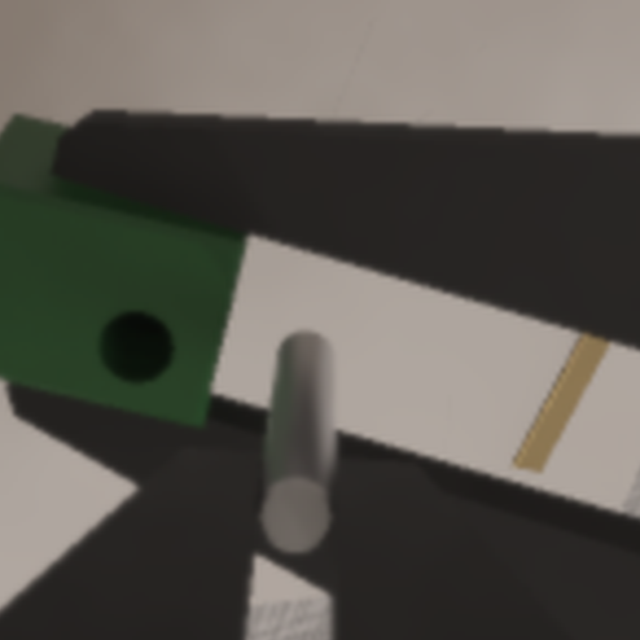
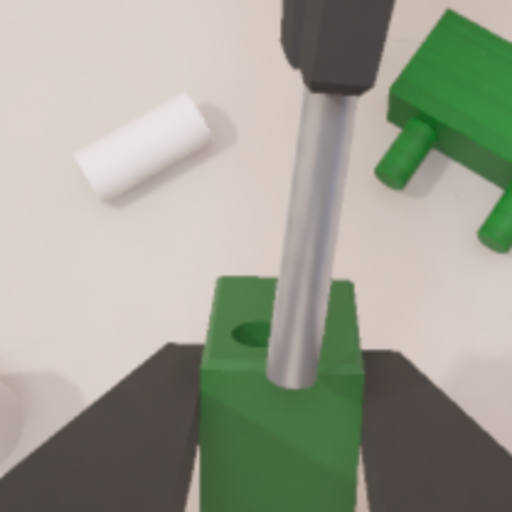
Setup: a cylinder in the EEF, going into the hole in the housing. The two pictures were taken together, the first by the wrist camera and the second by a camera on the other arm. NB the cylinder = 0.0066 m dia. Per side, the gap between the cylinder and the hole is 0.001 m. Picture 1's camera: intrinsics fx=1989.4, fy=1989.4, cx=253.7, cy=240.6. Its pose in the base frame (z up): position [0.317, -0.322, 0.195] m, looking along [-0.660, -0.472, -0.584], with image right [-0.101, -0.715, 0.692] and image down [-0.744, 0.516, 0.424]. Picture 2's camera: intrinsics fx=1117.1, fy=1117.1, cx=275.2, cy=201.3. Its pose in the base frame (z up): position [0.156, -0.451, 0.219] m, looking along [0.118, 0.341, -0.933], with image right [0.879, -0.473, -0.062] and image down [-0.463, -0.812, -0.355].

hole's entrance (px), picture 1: (136, 347)
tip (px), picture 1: (305, 359)
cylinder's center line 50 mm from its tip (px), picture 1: (296, 512)
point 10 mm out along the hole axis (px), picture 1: (125, 379)
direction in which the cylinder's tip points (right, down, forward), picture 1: [0.04, -0.20, 0.98]
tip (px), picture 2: (290, 378)
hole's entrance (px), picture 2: (260, 334)
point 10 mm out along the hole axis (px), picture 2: (262, 270)
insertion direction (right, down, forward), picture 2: [-0.03, 0.94, 0.33]
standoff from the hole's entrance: 3 mm
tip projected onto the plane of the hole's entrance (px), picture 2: (289, 398)
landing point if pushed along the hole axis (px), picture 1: (306, 349)
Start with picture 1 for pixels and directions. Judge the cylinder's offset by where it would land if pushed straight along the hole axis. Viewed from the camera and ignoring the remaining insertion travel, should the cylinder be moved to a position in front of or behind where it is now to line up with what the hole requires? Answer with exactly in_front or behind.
behind
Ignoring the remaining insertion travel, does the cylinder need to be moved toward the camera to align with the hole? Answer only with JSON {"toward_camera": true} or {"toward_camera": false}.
{"toward_camera": false}
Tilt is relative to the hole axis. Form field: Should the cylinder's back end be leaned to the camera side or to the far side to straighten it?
The back end should be leaned 5° to the far side.
